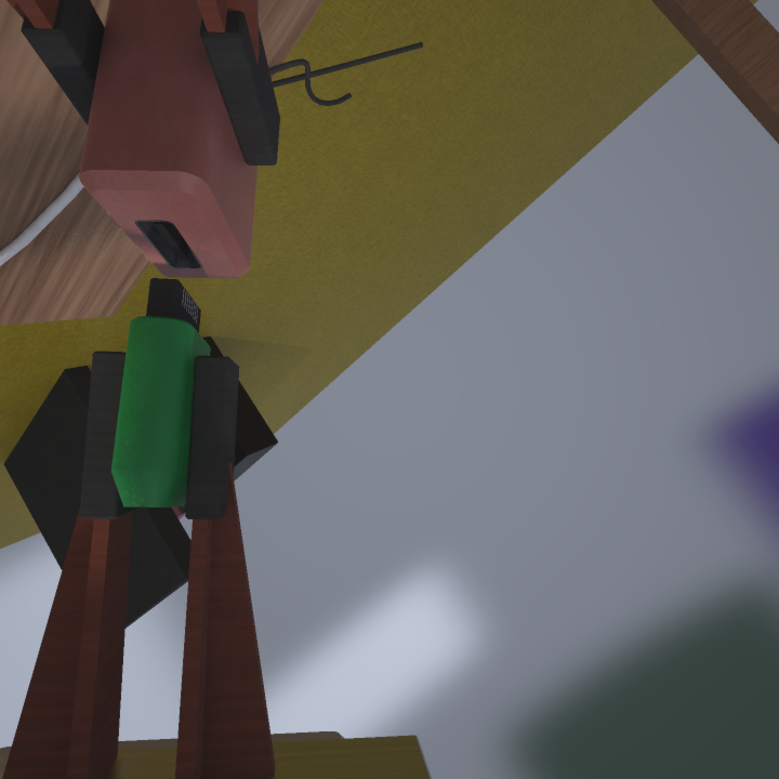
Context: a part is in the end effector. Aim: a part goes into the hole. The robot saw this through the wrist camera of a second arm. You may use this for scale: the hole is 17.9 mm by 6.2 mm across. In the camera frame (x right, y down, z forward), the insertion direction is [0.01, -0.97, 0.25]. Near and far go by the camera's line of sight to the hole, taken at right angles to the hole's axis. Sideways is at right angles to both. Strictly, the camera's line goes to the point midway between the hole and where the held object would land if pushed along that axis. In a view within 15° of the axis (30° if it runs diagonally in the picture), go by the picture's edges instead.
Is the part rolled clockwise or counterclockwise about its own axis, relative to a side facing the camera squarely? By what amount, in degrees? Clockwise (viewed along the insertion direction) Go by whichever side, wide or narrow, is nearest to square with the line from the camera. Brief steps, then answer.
Across its tip, its midline runs from (164, 294) to (191, 295)
Square to the camera, that would run from (163, 293) to (191, 297)
So it's rolled about 18° counterclockwise
Answer: Counterclockwise, 18°
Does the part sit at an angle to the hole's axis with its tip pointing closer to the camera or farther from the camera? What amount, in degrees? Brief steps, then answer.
If it were straight, the part would be seen about 68° from end-on
It's seen about 70° from end-on
Its rear end leans 70 - 68 = 2° farther from the camera, so its tip points closer to the camera
Answer: Closer, 2°
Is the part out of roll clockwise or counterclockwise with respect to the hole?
Clockwise
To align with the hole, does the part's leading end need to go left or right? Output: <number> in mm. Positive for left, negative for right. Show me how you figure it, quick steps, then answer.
Tip at (177, 295), hole at (171, 246)
Gap along the axis ≈ 7.3 mm
Pushed straight in, it lands at (181, 262)
Its miss has a component of 11.6 px right
Scale that way ≈ 5.42 px/mm
Offset = 11.6 / 5.42 = 2.1 mm
Answer: 2.1
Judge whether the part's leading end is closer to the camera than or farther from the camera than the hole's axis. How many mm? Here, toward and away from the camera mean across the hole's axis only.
Farther, 6.4 mm
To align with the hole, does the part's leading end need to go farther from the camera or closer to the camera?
Closer
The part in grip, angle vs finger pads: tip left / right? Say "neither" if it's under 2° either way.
neither
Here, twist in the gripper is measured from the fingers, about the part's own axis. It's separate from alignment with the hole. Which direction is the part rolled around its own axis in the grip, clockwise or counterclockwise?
Counterclockwise
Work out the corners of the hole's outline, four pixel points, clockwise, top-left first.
(135, 221), (170, 221), (202, 268), (172, 267)
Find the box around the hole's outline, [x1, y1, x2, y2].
[135, 221, 202, 268]
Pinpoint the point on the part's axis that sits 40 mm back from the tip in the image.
(156, 495)
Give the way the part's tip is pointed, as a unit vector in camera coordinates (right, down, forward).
[0.02, -0.98, 0.21]
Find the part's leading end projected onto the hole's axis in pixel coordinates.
(167, 280)
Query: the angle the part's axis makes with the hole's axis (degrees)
2°
